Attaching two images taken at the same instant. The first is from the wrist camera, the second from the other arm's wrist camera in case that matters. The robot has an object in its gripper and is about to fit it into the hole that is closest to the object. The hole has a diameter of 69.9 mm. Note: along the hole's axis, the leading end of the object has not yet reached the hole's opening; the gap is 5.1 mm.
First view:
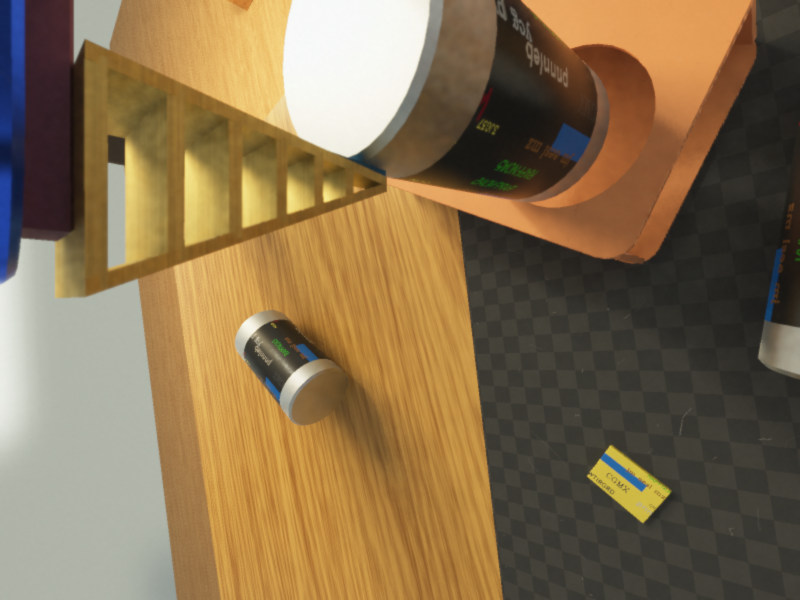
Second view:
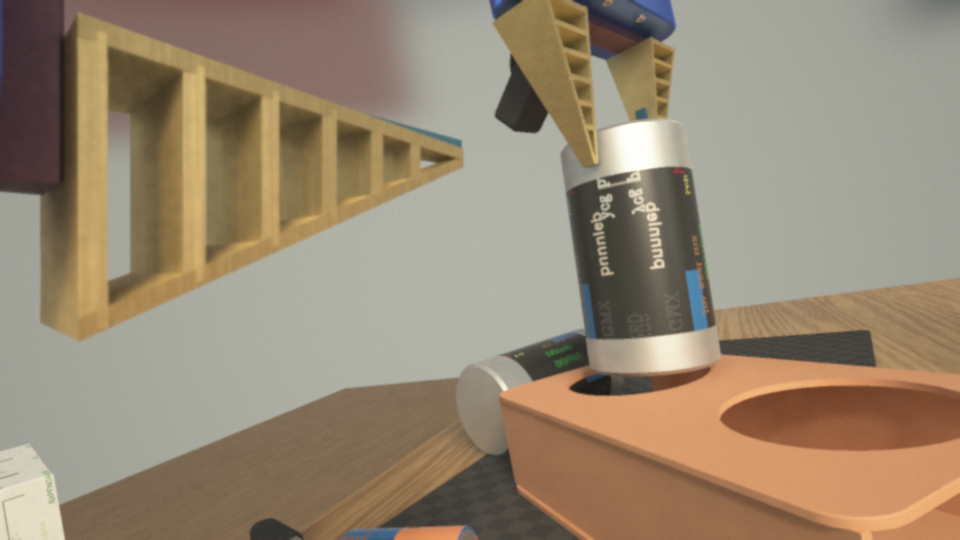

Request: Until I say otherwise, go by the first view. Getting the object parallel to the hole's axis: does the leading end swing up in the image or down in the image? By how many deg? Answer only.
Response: down, 3.8°

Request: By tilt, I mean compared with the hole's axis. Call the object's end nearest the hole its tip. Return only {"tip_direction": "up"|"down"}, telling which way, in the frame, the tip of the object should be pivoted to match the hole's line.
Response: {"tip_direction": "down"}

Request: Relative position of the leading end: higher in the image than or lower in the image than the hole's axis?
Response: lower

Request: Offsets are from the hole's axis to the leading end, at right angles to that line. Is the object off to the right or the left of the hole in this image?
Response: The left

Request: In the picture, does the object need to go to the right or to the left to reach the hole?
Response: It needs to go to the right.
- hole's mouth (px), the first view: (564, 129)
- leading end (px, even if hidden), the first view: (538, 134)
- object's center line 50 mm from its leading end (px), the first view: (479, 106)
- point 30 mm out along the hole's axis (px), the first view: (536, 106)
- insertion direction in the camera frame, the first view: [0.68, -0.03, 0.73]
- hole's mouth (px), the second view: (635, 375)
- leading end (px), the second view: (653, 364)
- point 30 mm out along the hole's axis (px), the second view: (624, 317)
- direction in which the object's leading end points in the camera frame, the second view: [0.13, 0.99, -0.05]
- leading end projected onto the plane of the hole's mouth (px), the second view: (655, 374)
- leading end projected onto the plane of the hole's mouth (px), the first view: (543, 137)

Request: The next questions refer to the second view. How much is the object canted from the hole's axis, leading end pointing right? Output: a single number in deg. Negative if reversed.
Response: -2.9

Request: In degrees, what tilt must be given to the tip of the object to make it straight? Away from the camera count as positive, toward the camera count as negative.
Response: +2.8°

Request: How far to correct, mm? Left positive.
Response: 9.3 mm
